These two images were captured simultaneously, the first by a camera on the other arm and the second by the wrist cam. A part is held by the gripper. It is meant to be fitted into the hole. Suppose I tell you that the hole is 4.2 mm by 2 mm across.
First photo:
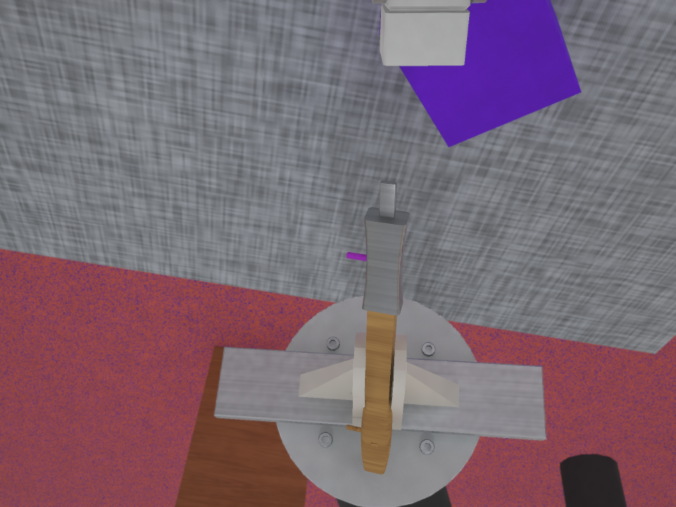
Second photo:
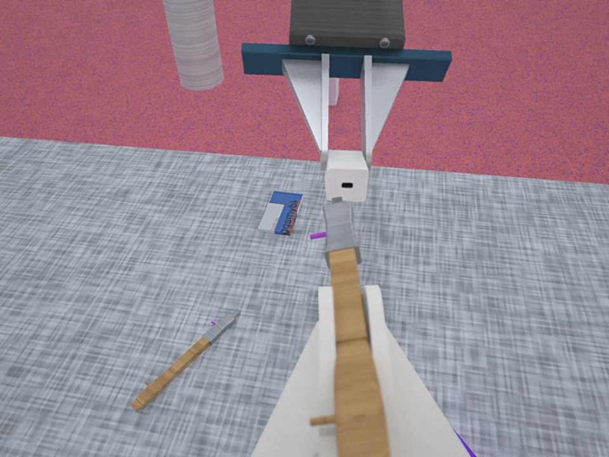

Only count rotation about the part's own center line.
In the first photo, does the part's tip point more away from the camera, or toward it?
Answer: toward
